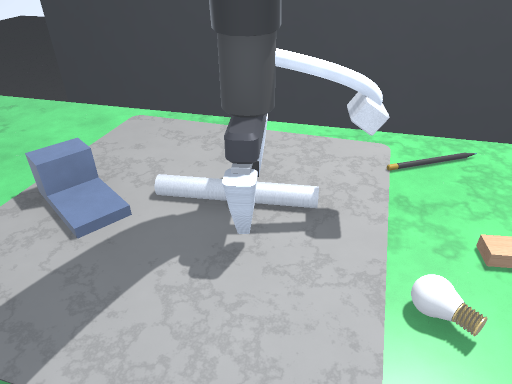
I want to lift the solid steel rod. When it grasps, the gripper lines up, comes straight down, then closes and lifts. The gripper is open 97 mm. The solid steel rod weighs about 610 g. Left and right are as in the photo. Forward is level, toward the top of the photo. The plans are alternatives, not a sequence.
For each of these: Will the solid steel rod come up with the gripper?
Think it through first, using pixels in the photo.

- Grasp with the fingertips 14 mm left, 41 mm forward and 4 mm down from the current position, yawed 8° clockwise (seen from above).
Open fingertips: [226, 206] and [248, 162]
Their height above the table: 9 mm
Way in: clear.
The fingers overlap it by 14 mm from their tips.
Width at the pads: 23 mm
Once gripped, the pads press on it head-on.
Weight: about 610 g
Center of mass: [236, 190], 3 mm horizontally from the middle of where it's gripped
The pads can hold that.
Answer: Yes.

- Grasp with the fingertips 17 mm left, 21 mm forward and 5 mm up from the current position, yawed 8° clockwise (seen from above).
Open fingertips: [221, 211] and [245, 164]
Their height above the table: 18 mm
Way in: clear.
The fingers overlap it by 6 mm from their tips.
They meet a corner or a slope.
That's too steep for friction to hold.
Answer: No.

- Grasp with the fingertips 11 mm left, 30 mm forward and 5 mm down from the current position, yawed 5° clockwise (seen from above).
Open fingertips: [230, 214] and [248, 168]
Their height above the table: 8 mm
Way in: clear.
The fingers overlap it by 16 mm from their tips.
Width at the pads: 23 mm
Once gripped, the pads press on it head-on.
Weight: about 610 g
Center of mass: [236, 190], 3 mm horizontally from the middle of where it's gripped
The pads can hold that.
Answer: Yes.
